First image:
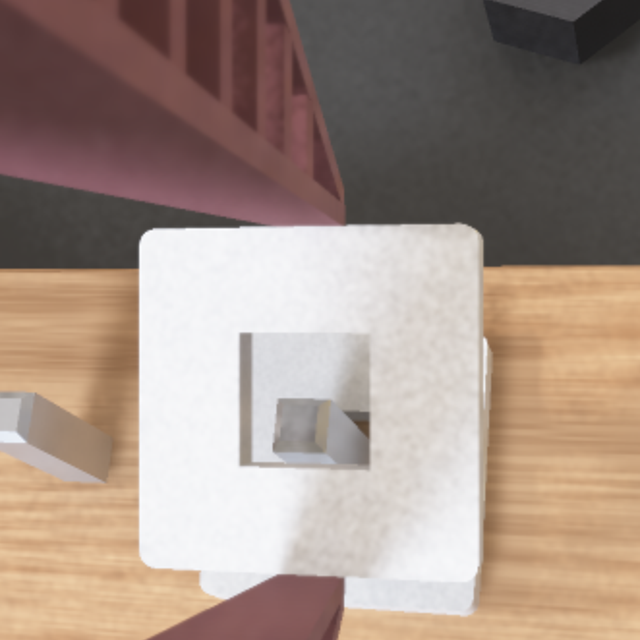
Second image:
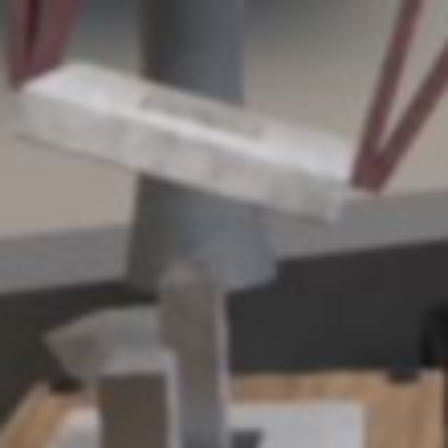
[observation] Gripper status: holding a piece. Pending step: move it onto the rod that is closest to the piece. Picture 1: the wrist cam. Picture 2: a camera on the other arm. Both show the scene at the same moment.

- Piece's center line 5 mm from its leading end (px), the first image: (304, 400)
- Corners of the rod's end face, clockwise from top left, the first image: (283, 404), (318, 405), (314, 441), (279, 440)
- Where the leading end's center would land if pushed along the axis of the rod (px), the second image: (195, 256)
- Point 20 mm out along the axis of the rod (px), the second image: (183, 91)
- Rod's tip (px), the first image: (298, 423)
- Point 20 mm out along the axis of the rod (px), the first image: (246, 376)

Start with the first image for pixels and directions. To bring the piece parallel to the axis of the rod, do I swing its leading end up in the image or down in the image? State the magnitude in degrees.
Down, 18°

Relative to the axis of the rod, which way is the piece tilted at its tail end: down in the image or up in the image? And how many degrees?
Down, 18°
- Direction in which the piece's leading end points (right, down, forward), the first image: [0.24, 0.00, 0.97]
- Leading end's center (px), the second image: (191, 161)
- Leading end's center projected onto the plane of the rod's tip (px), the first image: (340, 423)
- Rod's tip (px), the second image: (190, 265)
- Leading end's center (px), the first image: (315, 398)

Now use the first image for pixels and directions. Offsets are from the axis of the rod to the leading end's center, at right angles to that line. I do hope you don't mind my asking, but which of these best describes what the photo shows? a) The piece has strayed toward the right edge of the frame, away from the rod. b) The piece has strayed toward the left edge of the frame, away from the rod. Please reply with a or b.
a

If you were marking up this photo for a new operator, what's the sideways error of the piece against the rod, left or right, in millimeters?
Right, 5.0 mm

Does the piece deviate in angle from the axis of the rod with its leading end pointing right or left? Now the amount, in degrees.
Left, 1°

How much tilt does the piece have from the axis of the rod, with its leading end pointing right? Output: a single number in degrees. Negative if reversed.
-1
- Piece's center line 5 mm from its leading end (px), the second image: (203, 119)

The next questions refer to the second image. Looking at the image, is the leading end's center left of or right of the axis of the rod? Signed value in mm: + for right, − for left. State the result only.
0.6

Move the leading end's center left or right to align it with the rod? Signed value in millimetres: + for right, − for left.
-0.6
